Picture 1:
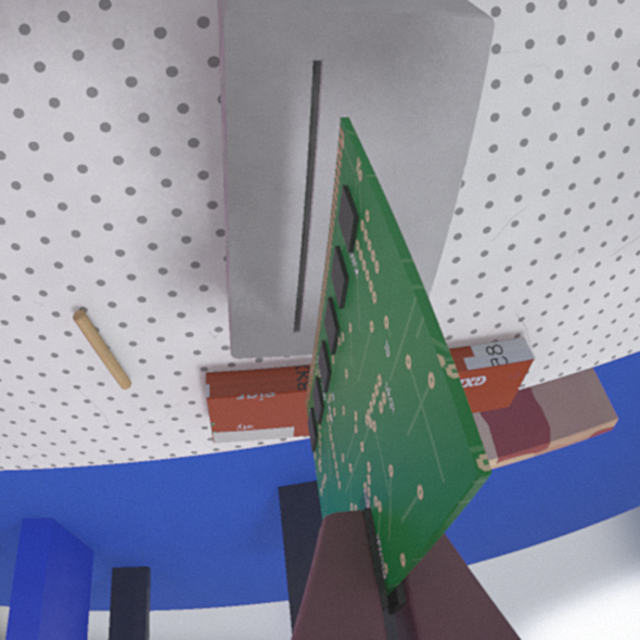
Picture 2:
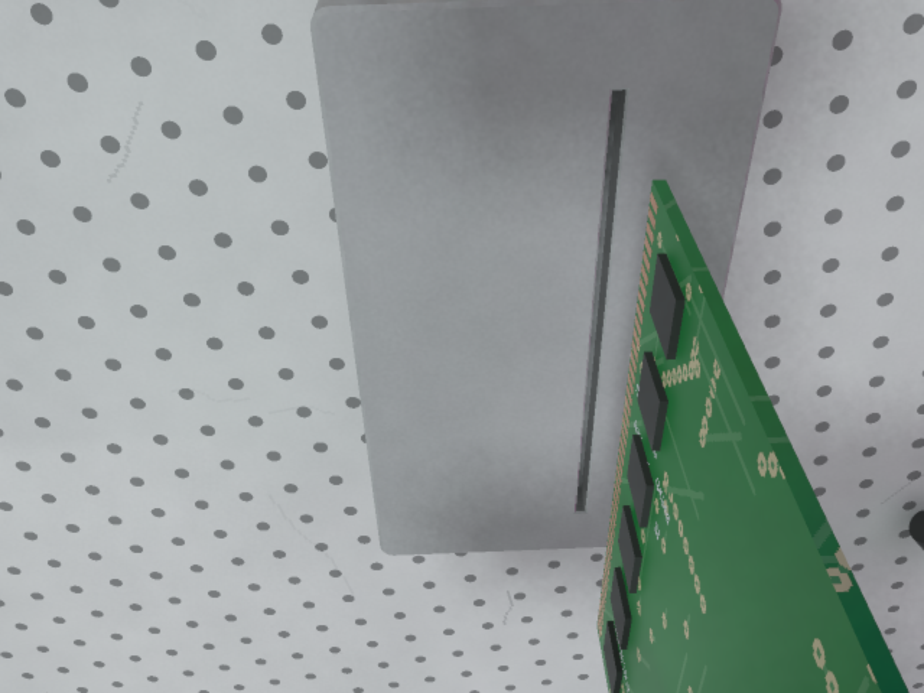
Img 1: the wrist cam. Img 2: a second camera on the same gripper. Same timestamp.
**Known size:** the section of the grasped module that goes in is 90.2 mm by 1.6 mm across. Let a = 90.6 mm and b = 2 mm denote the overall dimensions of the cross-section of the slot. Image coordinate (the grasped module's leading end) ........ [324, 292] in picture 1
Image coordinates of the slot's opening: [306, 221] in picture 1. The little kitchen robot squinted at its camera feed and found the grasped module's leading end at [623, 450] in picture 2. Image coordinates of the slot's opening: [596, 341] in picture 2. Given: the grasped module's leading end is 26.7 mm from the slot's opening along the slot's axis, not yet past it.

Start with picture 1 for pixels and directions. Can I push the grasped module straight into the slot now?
Yes. It's lined up and straight, so push it straight in.
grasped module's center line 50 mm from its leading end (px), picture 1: [366, 491]
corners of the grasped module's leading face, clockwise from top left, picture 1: [339, 127], [347, 127], [311, 396], [305, 396]
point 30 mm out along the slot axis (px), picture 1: [326, 302]
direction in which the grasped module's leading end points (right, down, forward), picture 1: [-0.03, -0.62, 0.78]
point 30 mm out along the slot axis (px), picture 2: [627, 465]
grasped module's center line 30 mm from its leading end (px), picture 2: [667, 624]
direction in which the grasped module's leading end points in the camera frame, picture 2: [-0.03, -0.62, 0.79]
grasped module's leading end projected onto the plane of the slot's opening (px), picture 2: [596, 341]
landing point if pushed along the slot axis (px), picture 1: [307, 220]
